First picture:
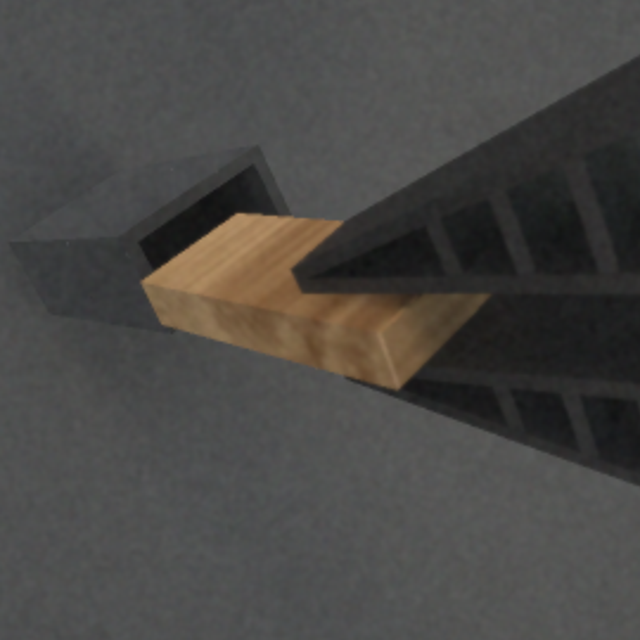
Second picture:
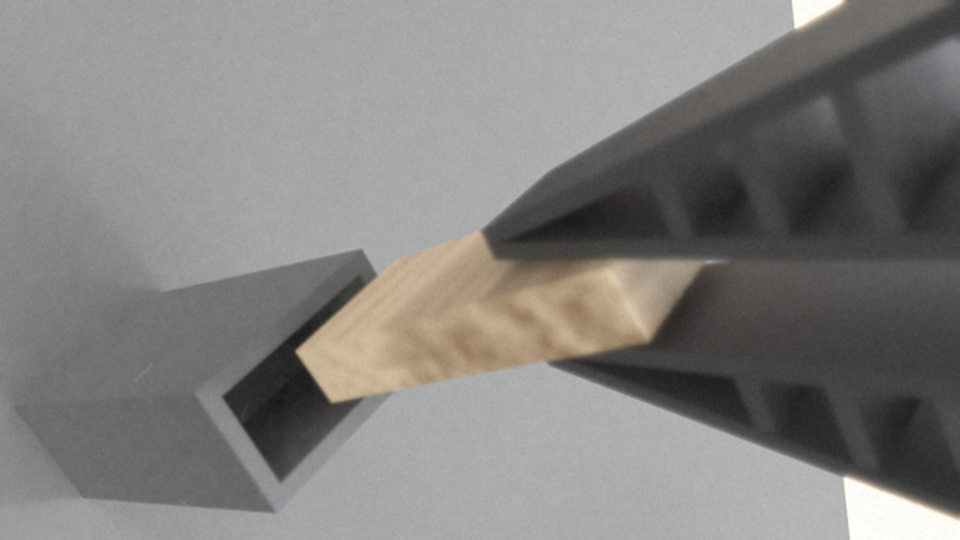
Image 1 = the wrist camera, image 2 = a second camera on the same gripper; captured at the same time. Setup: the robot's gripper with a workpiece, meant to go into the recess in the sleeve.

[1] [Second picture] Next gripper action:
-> Swing the workpiece's back end 5 degrees toward the bottom of the picture and 2 degrees further from the camera, pivoting on its tip. Shift the workpiece 5 mm toward the bottom of the picture and 5 mm nearer to the camera. Then slide it straight in.
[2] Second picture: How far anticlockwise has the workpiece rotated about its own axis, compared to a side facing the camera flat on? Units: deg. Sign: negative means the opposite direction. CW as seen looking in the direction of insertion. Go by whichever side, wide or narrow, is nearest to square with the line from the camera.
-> 23
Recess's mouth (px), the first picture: (216, 235)
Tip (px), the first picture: (199, 267)
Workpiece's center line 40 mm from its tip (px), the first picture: (416, 303)
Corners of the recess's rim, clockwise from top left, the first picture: (137, 241), (254, 163), (286, 229), (176, 312)
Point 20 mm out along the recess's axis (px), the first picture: (302, 232)
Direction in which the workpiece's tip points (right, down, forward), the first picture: [-0.65, -0.13, 0.75]
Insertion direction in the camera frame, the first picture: [-0.62, -0.05, 0.78]
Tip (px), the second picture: (364, 328)
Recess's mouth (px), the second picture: (322, 373)
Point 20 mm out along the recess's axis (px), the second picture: (444, 363)
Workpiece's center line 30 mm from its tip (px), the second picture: (555, 275)
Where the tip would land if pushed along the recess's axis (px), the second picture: (350, 329)
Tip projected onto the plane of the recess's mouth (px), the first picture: (189, 267)
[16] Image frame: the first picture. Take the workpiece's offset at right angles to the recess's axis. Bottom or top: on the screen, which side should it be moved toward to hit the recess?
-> top
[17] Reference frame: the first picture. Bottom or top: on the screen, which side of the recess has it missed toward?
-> bottom
